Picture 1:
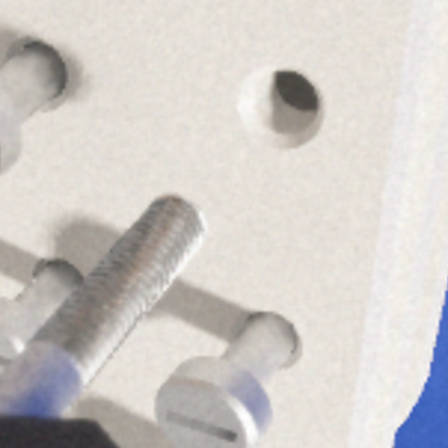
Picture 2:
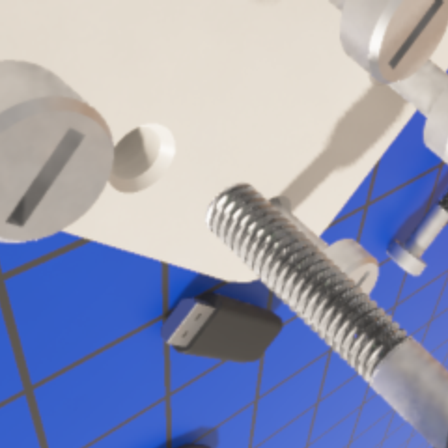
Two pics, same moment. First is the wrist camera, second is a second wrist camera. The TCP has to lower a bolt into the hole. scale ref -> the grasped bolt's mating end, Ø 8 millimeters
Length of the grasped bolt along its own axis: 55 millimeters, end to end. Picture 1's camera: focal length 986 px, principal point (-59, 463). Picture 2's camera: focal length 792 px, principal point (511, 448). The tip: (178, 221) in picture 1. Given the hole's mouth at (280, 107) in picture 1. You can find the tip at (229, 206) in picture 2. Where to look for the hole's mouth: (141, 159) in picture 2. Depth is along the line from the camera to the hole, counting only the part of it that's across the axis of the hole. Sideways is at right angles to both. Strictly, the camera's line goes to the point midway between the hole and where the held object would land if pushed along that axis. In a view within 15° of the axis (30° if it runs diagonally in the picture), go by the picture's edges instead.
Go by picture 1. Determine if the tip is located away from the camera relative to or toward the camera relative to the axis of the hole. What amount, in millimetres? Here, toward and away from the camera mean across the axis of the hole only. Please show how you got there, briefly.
Picture 1: tip at (178, 221), hole at (280, 107)
Picture 2: tip at (229, 206), hole at (141, 159)
Let g be the gap along the axis, d the offset away from picture 1's camera, and s the offset to the right in picture 1
s ≈ 0.5 mm
In picture 1 it looks 16.4 mm out along the axis: 0.56 g + 0.83 d = 16.4
In picture 2 it looks 10.5 mm out along the axis: 0.8 g - 0.54 d - 0.27 s = 10.5
Solving: g = 18.3 mm, d = 7.4 mm
Final answer: 7.4 mm away

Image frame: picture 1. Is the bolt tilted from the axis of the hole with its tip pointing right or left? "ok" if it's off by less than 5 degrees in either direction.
ok
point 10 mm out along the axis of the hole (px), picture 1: (244, 146)
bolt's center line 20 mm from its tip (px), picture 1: (95, 319)
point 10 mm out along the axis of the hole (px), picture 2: (192, 205)
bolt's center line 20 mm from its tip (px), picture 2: (340, 312)
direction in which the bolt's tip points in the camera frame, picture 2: [-0.72, -0.68, 0.12]
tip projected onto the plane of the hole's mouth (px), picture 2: (129, 117)
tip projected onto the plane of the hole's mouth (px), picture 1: (246, 149)
